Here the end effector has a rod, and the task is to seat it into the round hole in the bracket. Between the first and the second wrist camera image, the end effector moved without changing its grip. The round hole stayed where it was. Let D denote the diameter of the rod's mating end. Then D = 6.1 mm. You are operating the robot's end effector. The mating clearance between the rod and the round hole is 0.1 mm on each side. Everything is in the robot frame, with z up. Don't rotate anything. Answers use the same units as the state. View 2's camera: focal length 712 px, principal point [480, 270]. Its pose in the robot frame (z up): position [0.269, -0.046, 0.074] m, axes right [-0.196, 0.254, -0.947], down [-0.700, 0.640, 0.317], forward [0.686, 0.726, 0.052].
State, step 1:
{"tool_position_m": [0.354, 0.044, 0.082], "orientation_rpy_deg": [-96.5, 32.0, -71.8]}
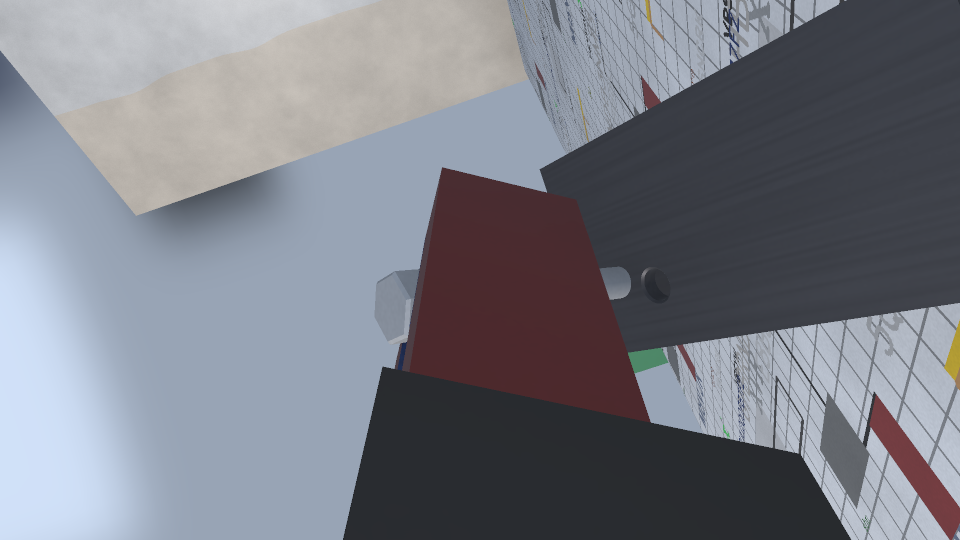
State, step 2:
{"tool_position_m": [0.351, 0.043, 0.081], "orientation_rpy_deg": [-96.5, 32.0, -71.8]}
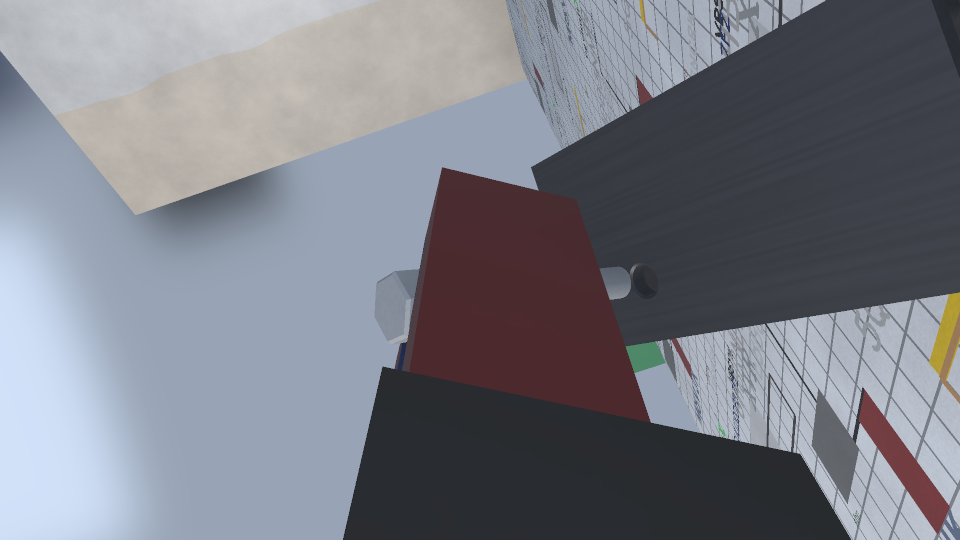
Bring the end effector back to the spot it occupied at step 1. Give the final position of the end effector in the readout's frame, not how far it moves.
[0.354, 0.044, 0.082]
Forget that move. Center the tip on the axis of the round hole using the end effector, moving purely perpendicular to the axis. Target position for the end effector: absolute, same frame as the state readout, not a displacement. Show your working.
Now at [0.351, 0.043, 0.081]
Move by [-0.002, -0.001, -0.001]
x: 0.351 - 0.002 = 0.349
y: 0.043 - 0.001 = 0.042
z: 0.081 - 0.001 = 0.080
=> [0.349, 0.042, 0.080]
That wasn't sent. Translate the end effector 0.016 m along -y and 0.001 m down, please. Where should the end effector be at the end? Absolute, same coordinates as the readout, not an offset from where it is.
[0.351, 0.027, 0.080]
